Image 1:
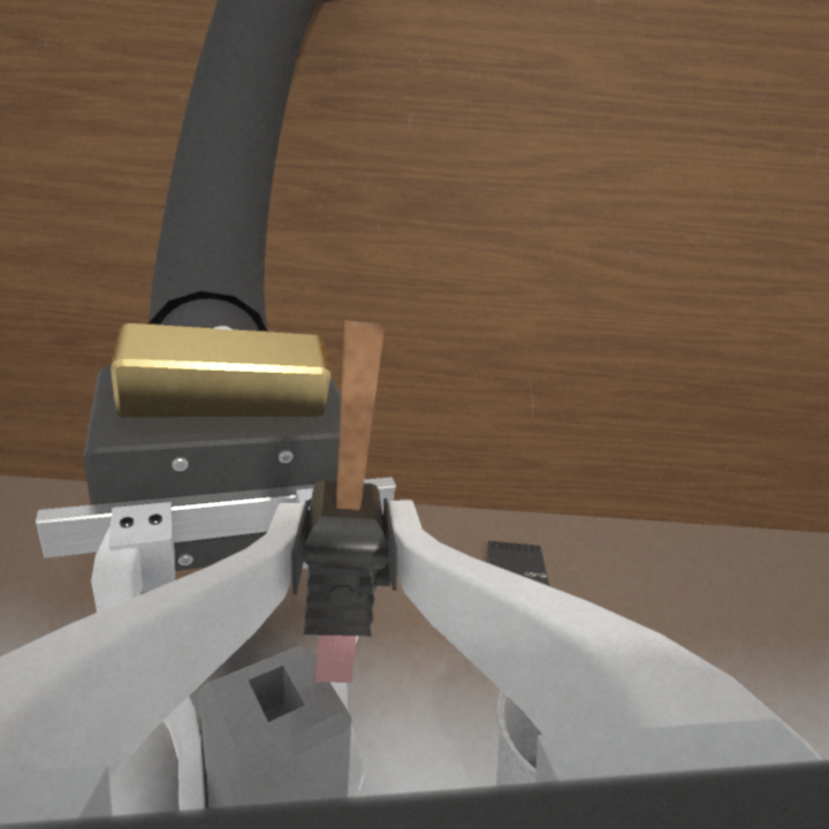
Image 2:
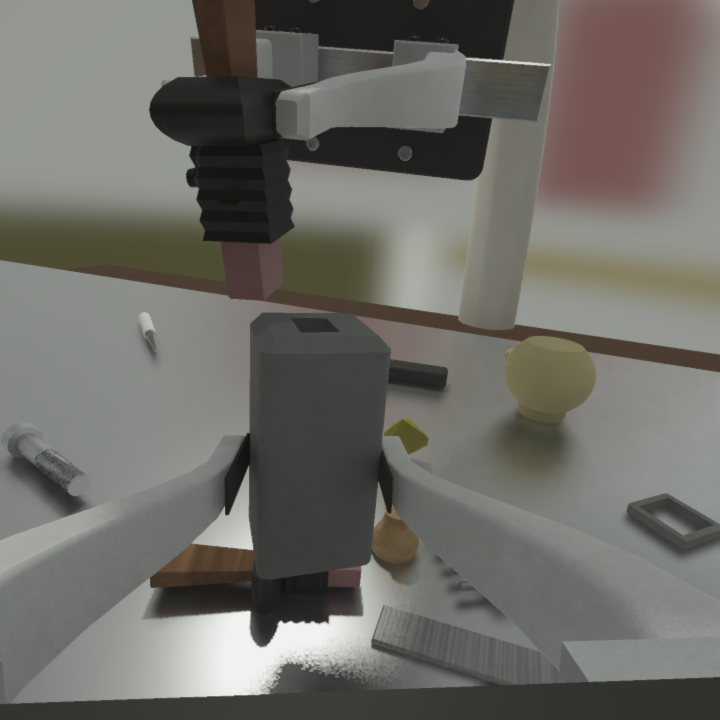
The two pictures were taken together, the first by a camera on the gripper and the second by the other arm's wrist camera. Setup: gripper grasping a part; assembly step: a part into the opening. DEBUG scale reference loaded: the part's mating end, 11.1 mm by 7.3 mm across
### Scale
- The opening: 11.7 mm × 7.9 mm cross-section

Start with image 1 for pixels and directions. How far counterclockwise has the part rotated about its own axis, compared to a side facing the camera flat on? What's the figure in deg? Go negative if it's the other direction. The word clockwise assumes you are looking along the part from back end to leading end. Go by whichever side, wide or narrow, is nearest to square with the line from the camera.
2

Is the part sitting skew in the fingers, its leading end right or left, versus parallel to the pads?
Left

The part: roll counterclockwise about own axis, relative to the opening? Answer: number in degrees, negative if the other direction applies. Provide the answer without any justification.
-28

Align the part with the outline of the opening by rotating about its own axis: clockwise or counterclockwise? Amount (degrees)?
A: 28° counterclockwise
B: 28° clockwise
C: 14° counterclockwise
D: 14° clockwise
A

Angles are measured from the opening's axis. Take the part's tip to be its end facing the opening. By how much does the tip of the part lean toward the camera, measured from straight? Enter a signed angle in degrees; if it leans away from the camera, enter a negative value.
11°

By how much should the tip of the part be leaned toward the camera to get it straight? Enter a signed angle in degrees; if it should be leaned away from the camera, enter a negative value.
-11°

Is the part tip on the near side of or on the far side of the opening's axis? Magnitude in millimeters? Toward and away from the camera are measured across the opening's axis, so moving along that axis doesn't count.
0.4 mm to the far side

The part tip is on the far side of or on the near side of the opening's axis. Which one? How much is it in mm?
0.4 mm to the far side
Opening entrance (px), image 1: x=276, y=692
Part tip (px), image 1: x=334, y=665
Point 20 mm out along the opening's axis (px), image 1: x=274, y=618
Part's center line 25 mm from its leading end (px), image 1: x=343, y=555
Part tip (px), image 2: x=257, y=290
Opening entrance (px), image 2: x=314, y=324
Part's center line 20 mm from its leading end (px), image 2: x=245, y=186
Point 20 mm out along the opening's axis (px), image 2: x=319, y=223
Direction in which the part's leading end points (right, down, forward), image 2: [0.01, 0.89, 0.47]
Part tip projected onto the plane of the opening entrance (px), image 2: x=257, y=319
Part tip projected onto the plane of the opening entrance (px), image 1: x=333, y=685
